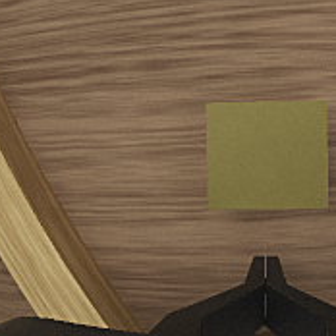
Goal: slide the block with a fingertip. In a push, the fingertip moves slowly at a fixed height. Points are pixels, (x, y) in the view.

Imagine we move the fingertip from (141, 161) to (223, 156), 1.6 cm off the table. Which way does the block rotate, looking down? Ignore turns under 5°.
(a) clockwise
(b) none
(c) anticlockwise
b
